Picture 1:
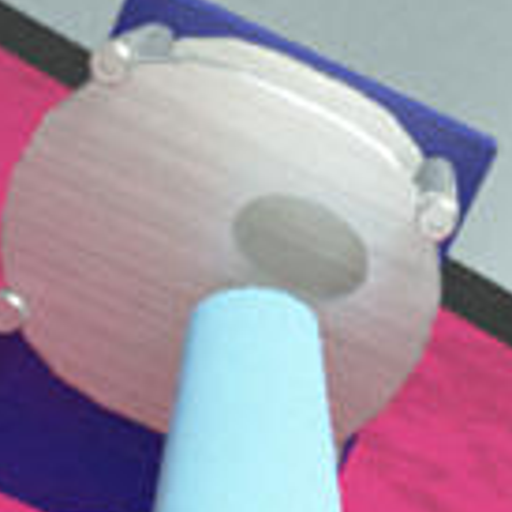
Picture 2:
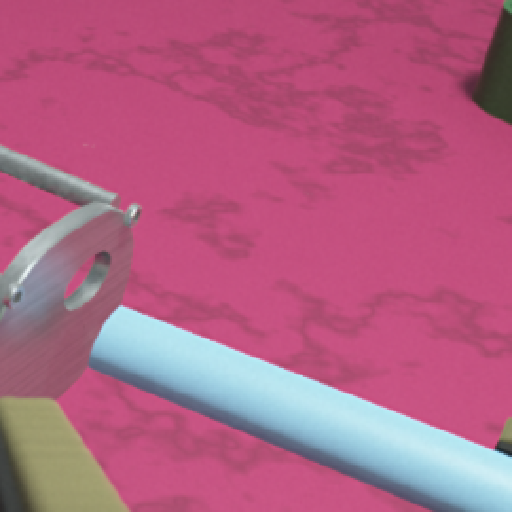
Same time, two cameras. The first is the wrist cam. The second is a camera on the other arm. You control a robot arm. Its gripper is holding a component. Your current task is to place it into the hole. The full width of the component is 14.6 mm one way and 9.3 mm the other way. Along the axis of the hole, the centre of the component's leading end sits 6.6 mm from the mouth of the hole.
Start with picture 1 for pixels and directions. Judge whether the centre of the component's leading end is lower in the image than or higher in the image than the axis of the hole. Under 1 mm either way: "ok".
Lower
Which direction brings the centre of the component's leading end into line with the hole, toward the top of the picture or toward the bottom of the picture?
Up
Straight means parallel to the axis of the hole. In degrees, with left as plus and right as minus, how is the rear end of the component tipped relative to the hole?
-5°
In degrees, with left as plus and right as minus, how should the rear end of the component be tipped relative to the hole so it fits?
+5°
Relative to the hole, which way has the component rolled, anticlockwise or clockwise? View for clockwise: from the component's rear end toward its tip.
Anticlockwise
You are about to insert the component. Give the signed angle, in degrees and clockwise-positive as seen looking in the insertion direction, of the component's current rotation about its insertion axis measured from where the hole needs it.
-23°
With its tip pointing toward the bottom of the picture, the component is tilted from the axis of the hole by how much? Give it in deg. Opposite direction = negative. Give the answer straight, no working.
-1
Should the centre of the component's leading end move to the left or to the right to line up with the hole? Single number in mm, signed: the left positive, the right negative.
-5.0
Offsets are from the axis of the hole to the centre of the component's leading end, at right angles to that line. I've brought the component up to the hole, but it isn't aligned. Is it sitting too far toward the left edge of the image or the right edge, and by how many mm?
The left edge, 5.0 mm
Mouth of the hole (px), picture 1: [300, 247]
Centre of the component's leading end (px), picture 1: [251, 330]
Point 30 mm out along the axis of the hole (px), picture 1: [279, 302]
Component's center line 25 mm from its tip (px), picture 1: [250, 389]
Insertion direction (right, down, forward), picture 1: [0.06, -0.23, 0.97]
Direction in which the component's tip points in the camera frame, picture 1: [-0.03, -0.25, 0.97]
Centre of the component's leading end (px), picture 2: [106, 337]
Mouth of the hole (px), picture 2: [88, 280]
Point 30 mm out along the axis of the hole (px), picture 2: [229, 346]
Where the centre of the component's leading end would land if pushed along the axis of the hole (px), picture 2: [77, 323]
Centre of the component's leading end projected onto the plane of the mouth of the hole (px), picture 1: [257, 317]
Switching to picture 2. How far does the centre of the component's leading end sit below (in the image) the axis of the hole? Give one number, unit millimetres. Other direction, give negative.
+8.3
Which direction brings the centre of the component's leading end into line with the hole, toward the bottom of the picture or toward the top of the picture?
Up
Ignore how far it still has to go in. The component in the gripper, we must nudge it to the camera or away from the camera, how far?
To the camera, 4.6 mm.
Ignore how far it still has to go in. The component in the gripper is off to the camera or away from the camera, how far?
Away from the camera, 4.6 mm.
